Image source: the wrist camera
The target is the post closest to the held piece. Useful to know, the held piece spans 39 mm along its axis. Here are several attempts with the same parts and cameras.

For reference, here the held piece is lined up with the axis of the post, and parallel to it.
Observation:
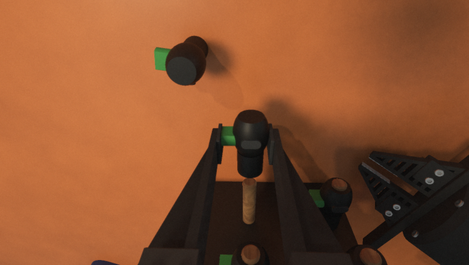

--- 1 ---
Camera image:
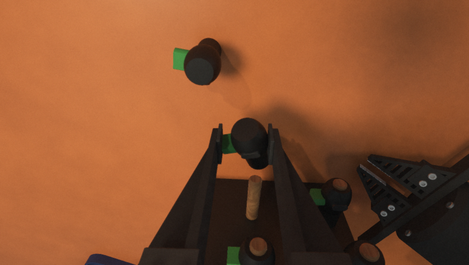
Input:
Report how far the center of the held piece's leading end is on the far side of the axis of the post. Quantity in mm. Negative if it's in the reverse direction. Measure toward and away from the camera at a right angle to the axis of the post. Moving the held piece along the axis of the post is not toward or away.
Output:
3.4

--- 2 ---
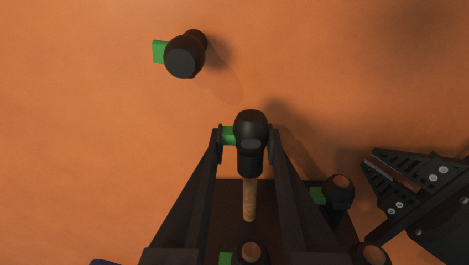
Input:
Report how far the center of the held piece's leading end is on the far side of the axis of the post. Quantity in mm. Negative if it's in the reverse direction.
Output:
0.0

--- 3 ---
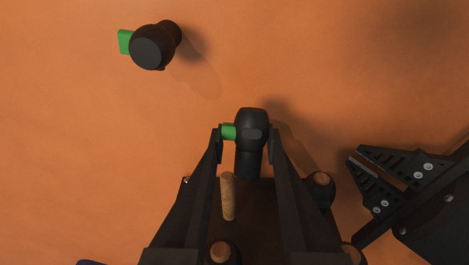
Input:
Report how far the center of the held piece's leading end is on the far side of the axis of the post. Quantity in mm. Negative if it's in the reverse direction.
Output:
-3.8

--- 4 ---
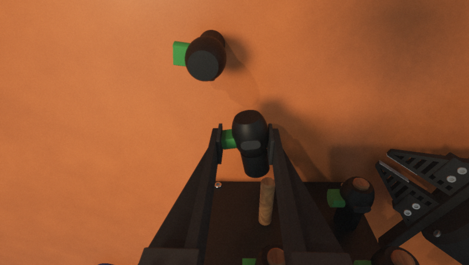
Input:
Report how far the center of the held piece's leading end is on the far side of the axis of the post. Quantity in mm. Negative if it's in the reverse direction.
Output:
2.9

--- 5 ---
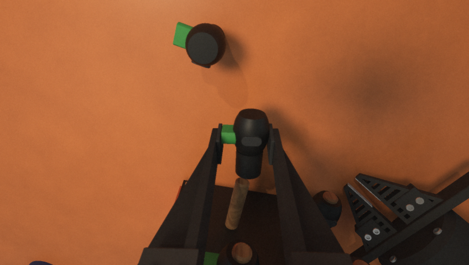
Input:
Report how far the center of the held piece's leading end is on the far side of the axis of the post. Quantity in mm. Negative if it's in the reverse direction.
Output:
1.8

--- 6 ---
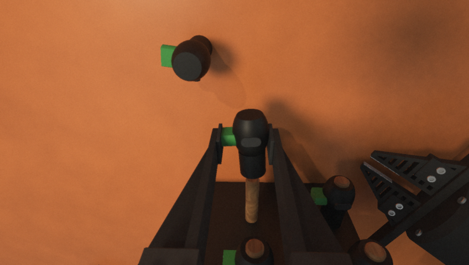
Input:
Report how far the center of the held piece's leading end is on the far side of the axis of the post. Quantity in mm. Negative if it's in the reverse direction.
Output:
-3.9
